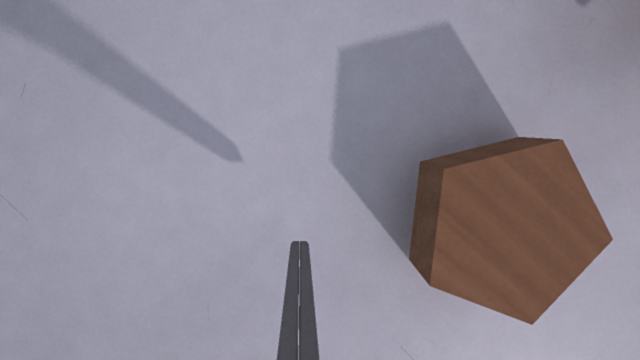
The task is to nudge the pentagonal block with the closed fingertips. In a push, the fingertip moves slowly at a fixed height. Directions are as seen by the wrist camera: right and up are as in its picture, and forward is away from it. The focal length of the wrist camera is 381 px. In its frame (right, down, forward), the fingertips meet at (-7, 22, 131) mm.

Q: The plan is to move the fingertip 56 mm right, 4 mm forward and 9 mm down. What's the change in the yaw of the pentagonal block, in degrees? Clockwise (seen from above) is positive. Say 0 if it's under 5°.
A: -16

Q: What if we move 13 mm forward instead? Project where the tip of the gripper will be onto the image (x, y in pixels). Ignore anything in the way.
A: (301, 238)

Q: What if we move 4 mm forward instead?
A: (300, 242)

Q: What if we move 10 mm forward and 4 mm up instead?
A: (301, 227)

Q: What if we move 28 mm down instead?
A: (299, 325)

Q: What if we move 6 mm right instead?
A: (317, 244)

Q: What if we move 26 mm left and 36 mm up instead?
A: (223, 138)
